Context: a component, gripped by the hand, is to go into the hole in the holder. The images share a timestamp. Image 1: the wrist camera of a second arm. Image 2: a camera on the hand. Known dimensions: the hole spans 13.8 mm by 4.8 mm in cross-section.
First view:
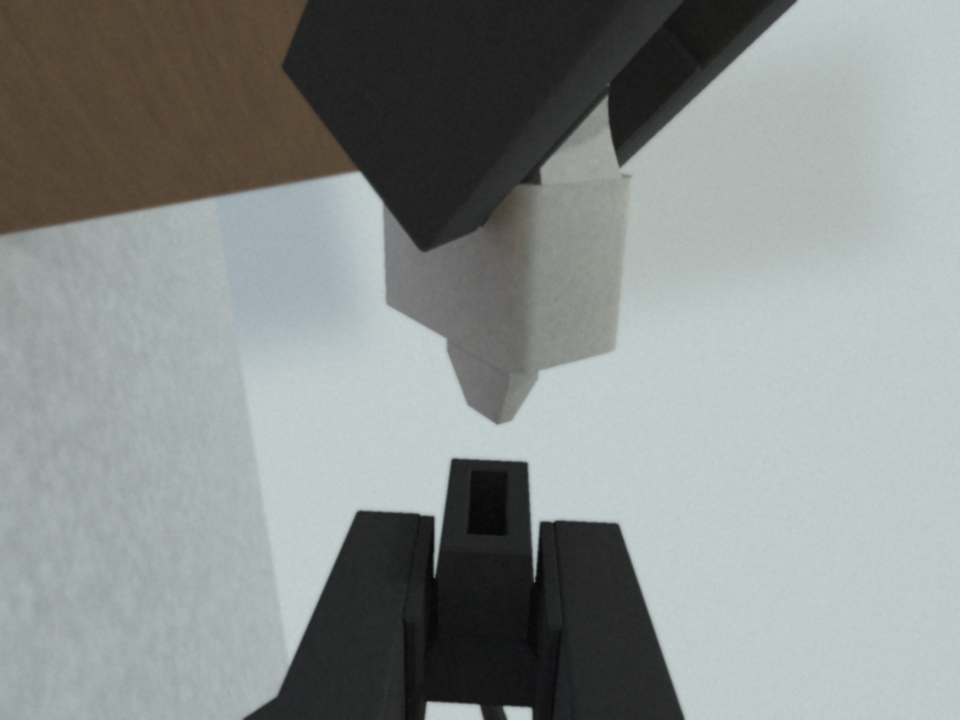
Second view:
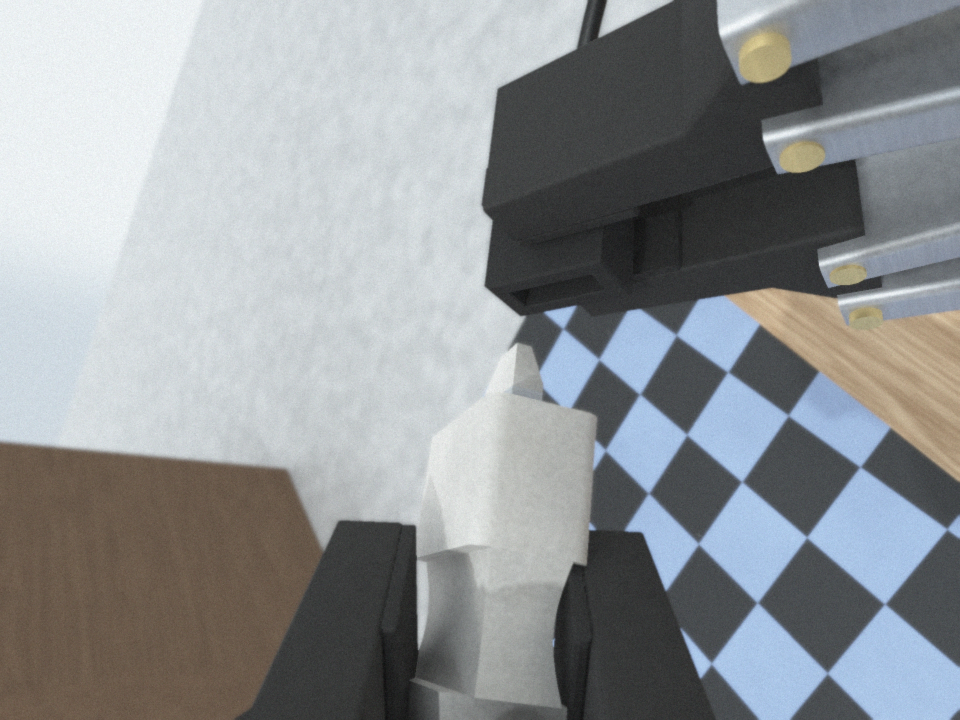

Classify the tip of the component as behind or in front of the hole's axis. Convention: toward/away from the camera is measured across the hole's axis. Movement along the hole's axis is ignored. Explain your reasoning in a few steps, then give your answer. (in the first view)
The first view: tip at (489, 412), hole at (487, 499)
The second view: tip at (515, 352), hole at (556, 292)
Let g be the gap along the axis, d the offset away from the first view's camera, and s the offset to the right in the first view
s ≈ -0.3 mm
In the first view it looks 10.9 mm out along the axis: 0.82 g + 0.57 d = 10.9
In the second view it looks -5.4 mm across the axis (right is positive): -0.86 d - 0.51 s = -5.4
Solving: g = 8.8 mm, d = 6.5 mm
Answer: Behind
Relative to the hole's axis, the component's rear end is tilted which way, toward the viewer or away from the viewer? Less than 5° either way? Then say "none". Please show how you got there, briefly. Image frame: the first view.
If it were straight, the component would be seen about 62° from end-on
It's seen about 64° from end-on
Its rear end leans 64 - 62 = 2° away from the viewer, so its tip points toward the viewer
Answer: none
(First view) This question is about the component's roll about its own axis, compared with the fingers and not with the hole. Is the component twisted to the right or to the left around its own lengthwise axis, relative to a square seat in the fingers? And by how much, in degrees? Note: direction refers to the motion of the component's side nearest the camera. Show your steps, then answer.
Across its tip, its midline runs from (481, 414) to (496, 410)
Square in the fingers, that would run from (483, 415) to (494, 409)
So it's rolled about 20° to the left
Answer: Left, 20°
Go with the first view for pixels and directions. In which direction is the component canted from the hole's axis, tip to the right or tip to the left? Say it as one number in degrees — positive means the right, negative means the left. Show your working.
Tip at (489, 412)
20 mm back along its center line: (493, 260)
If it were straight, that would be at (495, 261)
The difference has a component of 2.0 px to the left
At about 8.51 px/mm, that's 2.0 / 8.51 = 0.2 mm
Its rear end leans asin(0.2 / 20) = 1° that way, so its tip points to the right
Answer: 1
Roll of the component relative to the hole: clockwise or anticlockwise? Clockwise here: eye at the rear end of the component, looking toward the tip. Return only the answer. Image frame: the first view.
Anticlockwise
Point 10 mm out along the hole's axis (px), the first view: (490, 429)
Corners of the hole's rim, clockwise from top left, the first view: (471, 468), (507, 470), (507, 535), (465, 532)
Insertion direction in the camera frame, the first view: [-0.03, 0.92, 0.40]
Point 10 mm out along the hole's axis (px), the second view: (551, 352)
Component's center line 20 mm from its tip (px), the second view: (500, 482)
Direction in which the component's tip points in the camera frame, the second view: [0.13, -0.92, 0.37]
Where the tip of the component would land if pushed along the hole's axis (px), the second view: (521, 300)
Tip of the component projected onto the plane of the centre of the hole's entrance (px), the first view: (486, 471)
